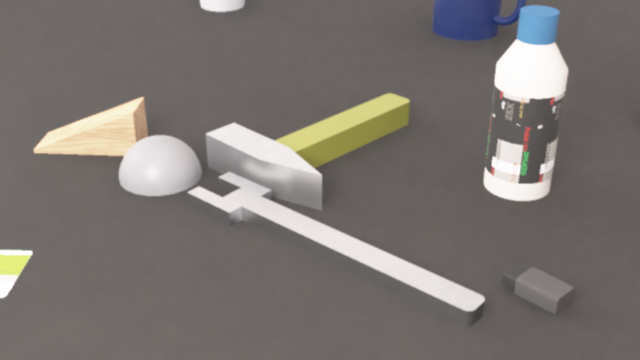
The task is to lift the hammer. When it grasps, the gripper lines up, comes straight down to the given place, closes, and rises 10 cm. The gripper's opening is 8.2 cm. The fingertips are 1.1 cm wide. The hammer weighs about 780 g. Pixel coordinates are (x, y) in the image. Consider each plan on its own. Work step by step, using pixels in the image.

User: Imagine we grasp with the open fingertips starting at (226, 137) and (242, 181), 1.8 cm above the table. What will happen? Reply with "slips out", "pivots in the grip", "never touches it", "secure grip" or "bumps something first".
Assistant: Way in: clear.
The fingers overlap it by 1.3 cm from their tips.
They meet a corner or a slope.
That's too steep for friction to hold.
Answer: slips out

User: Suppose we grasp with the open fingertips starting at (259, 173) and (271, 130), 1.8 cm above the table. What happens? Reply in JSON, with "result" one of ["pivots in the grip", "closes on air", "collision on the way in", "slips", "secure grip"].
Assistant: Way in: a finger hits the hammer at (260, 160).
Answer: {"result": "collision on the way in"}
